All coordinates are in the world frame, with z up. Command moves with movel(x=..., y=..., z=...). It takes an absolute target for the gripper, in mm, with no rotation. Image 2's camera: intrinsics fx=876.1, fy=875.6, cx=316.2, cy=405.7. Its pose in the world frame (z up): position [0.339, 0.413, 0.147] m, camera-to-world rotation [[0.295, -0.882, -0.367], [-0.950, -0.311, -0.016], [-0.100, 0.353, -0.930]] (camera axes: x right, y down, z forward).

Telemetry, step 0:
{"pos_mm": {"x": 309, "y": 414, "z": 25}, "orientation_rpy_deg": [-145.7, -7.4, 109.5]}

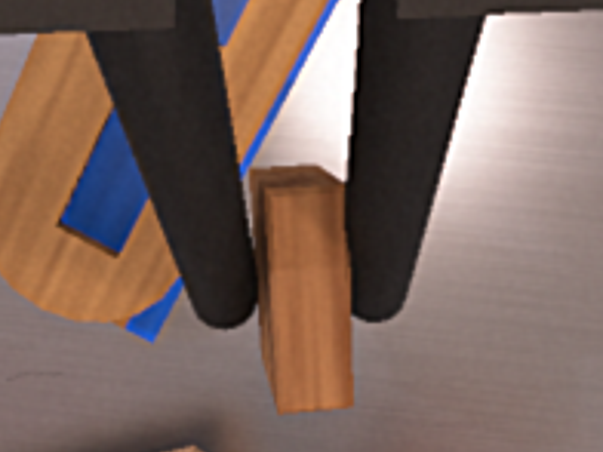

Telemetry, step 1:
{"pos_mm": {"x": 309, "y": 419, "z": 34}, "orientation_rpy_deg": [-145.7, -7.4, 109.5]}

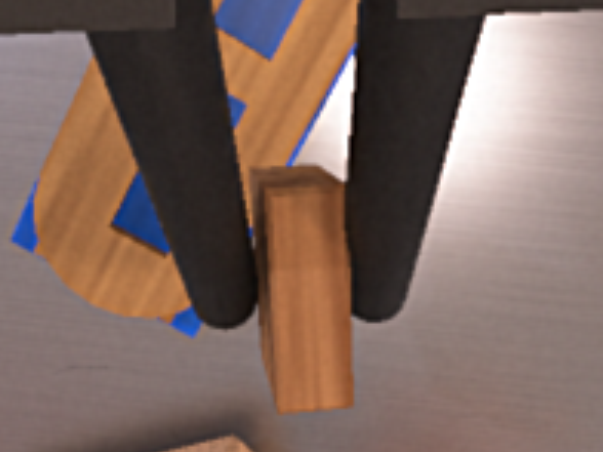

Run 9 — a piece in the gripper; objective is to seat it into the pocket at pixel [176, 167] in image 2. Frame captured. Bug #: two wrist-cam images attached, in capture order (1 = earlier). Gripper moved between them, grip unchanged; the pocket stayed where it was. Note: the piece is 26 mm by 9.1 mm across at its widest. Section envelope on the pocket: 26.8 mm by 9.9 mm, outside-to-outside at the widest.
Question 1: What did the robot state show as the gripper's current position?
{"x": 309, "y": 419, "z": 34}
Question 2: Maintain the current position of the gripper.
movel(x=309, y=419, z=34)
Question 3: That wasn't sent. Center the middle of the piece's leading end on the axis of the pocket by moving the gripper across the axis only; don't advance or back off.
movel(x=313, y=438, z=37)
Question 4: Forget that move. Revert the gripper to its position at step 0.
movel(x=309, y=414, z=25)
